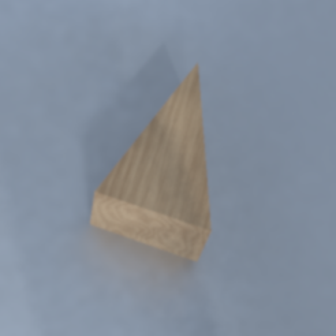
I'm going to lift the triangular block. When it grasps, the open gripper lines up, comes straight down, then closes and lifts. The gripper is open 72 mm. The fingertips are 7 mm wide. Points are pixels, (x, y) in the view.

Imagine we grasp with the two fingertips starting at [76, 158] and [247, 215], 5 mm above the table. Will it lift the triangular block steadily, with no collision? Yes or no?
Yes
